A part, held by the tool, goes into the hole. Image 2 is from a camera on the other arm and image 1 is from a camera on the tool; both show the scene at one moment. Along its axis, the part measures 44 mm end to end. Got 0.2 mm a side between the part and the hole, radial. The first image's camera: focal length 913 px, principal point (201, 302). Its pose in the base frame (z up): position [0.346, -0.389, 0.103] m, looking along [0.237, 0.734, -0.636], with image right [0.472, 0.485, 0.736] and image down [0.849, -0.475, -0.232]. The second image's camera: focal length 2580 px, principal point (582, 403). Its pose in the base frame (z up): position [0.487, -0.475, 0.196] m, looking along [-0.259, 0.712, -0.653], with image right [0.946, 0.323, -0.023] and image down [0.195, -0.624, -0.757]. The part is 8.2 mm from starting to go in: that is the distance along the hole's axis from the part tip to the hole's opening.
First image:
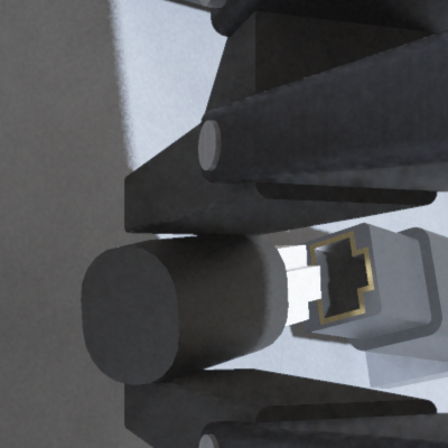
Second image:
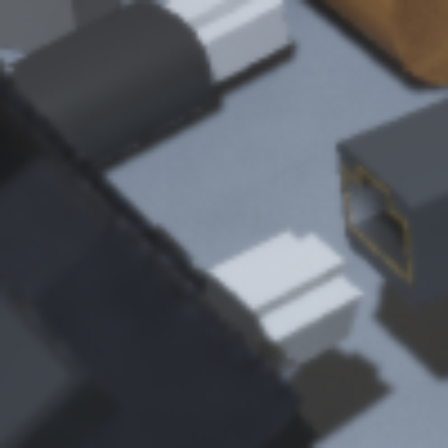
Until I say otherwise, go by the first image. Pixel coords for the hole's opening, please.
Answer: (336, 278)
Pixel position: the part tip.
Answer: (288, 282)
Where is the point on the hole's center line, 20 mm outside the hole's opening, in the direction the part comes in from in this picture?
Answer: (260, 260)
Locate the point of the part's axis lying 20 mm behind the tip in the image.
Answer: (226, 295)
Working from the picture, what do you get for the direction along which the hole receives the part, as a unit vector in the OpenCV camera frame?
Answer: [0.67, 0.11, 0.73]
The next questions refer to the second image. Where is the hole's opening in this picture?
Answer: (377, 225)
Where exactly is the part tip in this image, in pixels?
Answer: (320, 283)
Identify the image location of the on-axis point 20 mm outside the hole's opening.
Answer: (218, 293)
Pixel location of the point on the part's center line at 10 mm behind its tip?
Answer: (254, 318)
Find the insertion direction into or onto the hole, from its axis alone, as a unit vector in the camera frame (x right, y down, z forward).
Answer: [0.81, -0.39, 0.43]
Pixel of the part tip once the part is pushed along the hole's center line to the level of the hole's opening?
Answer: (383, 255)
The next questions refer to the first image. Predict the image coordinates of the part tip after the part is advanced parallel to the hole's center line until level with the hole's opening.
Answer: (318, 288)
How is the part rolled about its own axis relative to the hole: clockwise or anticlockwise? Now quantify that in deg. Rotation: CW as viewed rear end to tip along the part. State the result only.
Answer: 14.0° clockwise
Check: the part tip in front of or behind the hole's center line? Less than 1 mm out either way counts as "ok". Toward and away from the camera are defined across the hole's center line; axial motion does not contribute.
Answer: behind
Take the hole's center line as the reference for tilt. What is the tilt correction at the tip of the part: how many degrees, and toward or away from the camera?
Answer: 13.6° toward the camera
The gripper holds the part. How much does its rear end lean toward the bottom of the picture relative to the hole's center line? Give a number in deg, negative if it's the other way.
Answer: 10.1
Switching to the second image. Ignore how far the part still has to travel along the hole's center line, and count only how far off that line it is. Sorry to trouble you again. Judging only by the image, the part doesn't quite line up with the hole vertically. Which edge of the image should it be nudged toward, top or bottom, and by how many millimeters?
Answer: Top, 3.4 mm
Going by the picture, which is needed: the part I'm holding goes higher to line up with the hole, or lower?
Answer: higher
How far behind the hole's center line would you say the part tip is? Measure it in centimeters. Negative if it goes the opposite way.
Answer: 0.19
